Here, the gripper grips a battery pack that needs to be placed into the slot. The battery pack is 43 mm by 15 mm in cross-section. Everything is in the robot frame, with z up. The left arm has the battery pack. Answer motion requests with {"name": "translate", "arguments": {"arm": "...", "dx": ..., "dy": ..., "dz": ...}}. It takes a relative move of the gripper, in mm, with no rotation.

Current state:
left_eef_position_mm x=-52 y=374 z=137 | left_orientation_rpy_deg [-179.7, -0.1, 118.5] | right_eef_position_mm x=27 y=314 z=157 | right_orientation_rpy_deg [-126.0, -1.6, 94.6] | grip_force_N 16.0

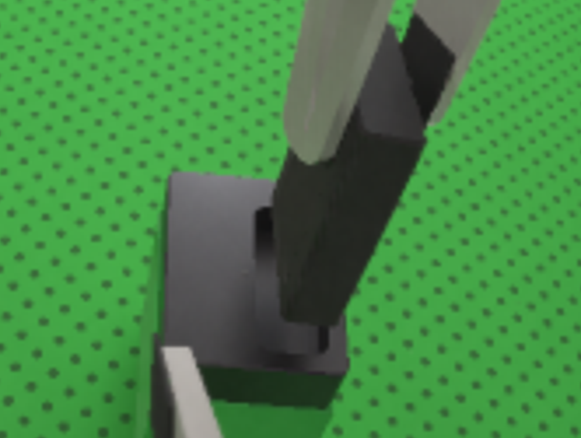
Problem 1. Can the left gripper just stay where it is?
{"name": "translate", "arguments": {"arm": "left", "dx": 0, "dy": 0, "dz": 0}}

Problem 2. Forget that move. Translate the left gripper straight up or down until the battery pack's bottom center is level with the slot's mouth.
{"name": "translate", "arguments": {"arm": "left", "dx": 0, "dy": 0, "dz": -13}}

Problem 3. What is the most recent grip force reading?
16.0 N
